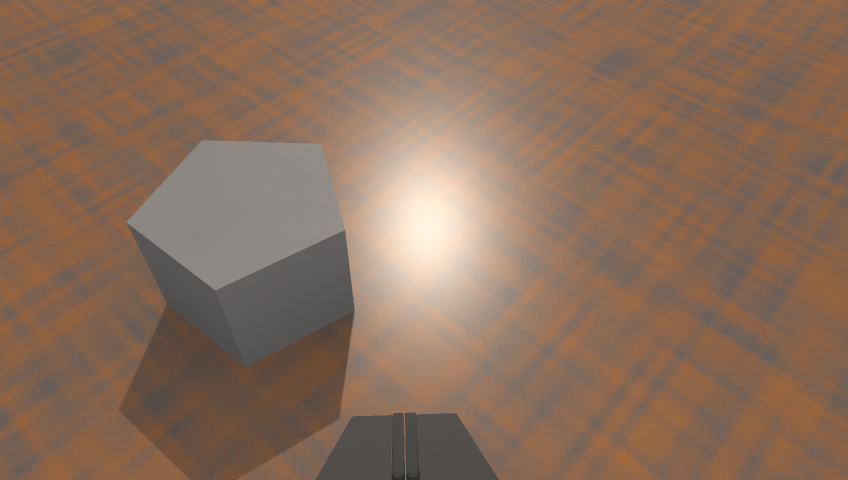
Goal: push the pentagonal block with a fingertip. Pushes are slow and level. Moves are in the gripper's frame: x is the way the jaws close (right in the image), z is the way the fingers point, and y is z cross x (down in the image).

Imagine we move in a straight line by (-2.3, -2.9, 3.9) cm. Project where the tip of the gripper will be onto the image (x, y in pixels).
(298, 242)

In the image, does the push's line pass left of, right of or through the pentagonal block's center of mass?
Right of it

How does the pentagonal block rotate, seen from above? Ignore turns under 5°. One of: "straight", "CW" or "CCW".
CCW

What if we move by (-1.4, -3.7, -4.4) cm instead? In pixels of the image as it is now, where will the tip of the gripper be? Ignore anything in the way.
(256, 337)
